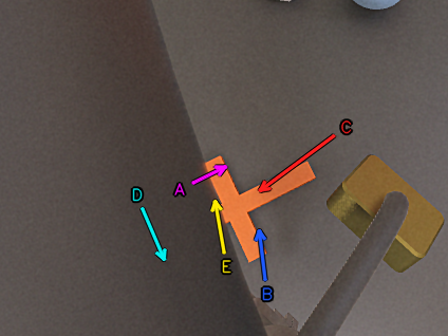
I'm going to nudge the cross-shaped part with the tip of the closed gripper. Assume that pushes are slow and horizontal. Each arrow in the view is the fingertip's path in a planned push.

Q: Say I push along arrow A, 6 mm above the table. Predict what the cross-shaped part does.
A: It slides, and turns clockwise by about 20° (seen from above).
